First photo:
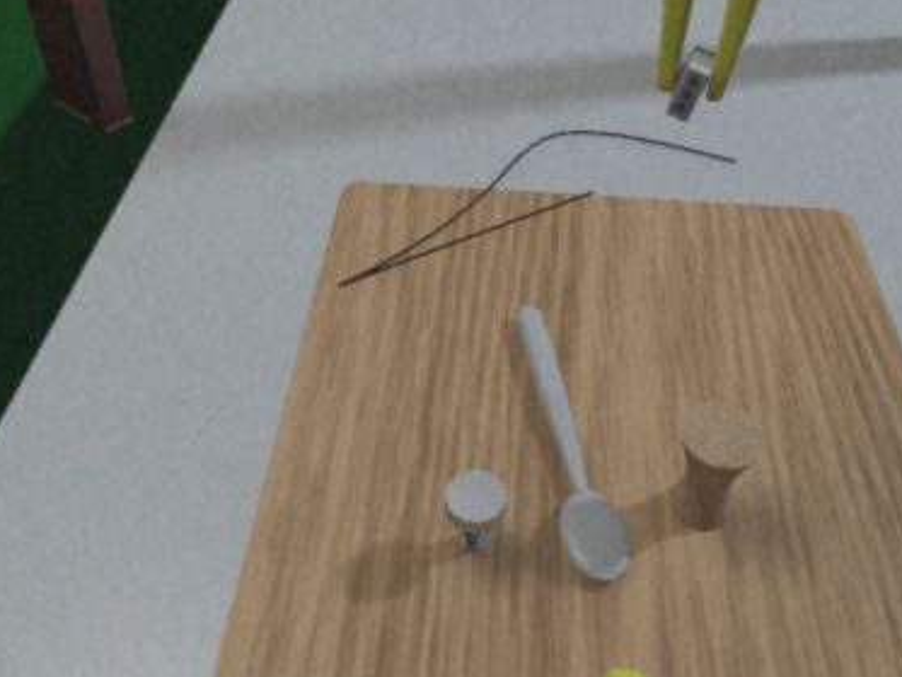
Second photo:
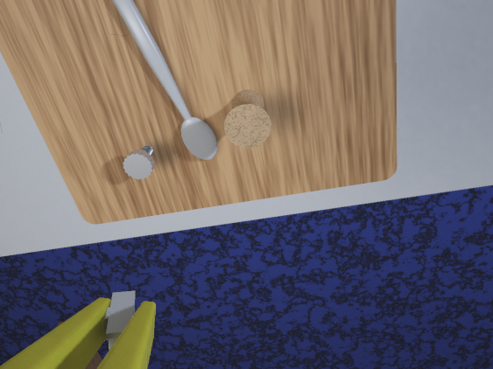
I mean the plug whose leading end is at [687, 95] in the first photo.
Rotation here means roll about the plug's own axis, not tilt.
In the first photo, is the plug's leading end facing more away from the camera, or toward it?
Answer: toward
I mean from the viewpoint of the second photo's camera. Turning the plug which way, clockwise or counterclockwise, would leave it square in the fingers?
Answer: clockwise
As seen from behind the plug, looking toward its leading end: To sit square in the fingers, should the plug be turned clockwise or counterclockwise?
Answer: clockwise
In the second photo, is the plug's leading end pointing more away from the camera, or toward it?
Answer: away
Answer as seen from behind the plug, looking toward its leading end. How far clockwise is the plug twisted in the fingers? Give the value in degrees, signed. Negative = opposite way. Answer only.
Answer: -14.1
